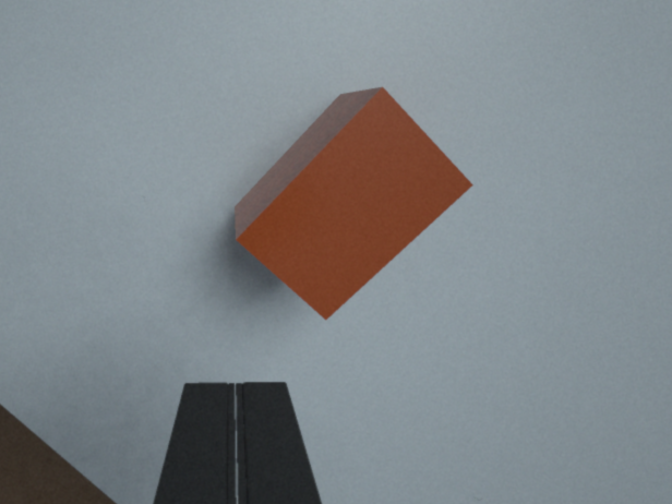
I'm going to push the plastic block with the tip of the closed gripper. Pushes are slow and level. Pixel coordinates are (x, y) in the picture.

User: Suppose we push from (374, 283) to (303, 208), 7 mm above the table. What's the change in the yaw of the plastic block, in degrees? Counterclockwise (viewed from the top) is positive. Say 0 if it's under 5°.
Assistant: -47
